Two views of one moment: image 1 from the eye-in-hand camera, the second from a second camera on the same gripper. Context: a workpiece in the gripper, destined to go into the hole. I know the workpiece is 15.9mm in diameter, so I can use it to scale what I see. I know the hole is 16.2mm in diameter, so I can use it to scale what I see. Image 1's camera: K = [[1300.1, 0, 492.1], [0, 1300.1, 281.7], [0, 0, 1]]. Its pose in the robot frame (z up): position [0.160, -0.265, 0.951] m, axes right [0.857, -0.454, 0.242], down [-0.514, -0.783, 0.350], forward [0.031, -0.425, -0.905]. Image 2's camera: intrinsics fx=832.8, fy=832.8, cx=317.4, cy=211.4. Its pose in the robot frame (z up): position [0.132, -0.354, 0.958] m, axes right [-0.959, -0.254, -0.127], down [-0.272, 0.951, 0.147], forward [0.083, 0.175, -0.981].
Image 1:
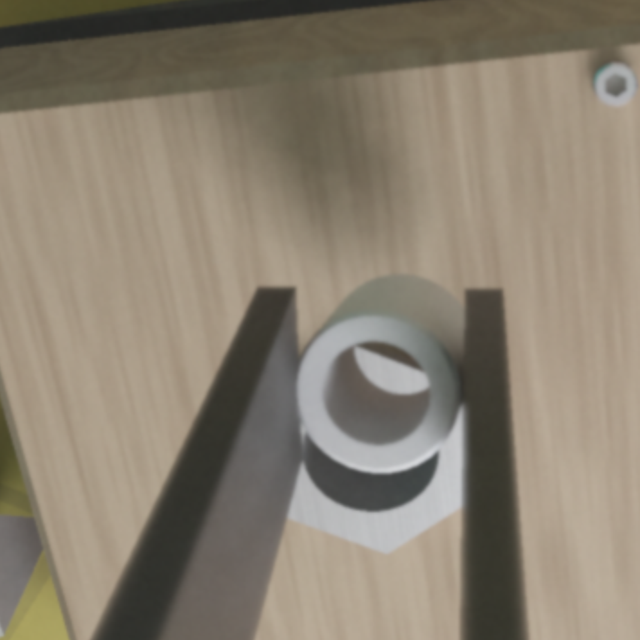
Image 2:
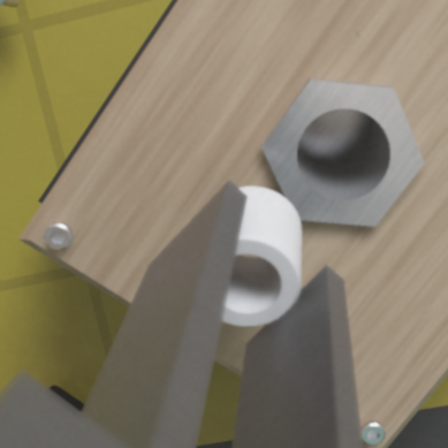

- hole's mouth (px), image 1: (370, 453)
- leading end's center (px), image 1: (402, 347)
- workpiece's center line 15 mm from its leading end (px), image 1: (378, 389)
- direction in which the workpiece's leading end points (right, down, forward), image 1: [0.08, -0.22, 0.97]
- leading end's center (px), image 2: (252, 230)
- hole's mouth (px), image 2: (343, 155)
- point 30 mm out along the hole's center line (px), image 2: (363, 202)
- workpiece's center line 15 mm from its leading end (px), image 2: (247, 279)
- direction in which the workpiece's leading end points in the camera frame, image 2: [-0.01, -0.46, 0.89]
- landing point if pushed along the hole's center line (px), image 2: (253, 214)
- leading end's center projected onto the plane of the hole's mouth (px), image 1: (406, 312)
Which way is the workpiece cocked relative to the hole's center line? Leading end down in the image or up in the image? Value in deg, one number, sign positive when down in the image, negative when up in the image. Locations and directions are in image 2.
-11.1
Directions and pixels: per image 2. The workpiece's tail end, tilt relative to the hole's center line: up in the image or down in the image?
down
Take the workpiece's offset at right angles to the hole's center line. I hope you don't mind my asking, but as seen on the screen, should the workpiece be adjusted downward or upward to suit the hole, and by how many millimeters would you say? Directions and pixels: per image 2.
Upward, 10 mm
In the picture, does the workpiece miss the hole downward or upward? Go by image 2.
It misses downward in the picture.
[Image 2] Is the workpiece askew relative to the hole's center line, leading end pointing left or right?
right
